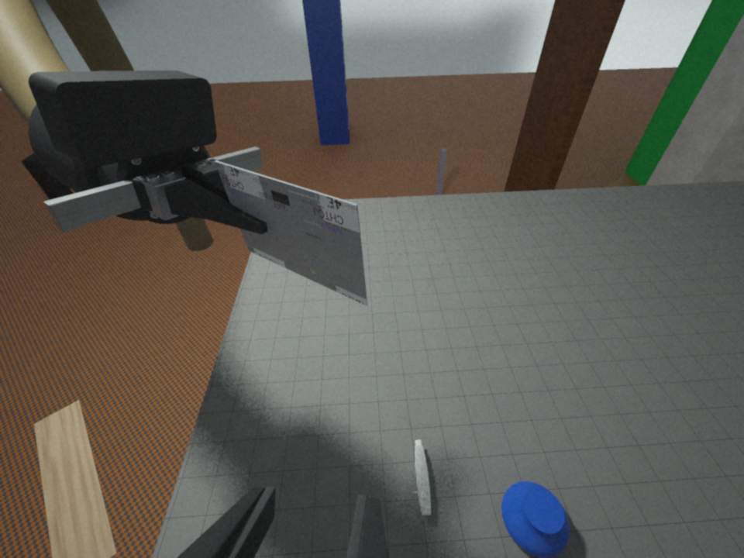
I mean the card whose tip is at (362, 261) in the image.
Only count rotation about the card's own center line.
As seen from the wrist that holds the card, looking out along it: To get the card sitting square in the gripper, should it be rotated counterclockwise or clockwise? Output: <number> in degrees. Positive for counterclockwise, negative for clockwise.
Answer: 8
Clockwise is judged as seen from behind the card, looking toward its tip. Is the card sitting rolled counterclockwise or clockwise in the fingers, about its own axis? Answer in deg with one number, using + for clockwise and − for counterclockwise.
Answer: 8
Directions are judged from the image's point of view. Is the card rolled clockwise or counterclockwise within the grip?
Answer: counterclockwise
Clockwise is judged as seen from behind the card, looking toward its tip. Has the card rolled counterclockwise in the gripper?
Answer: no
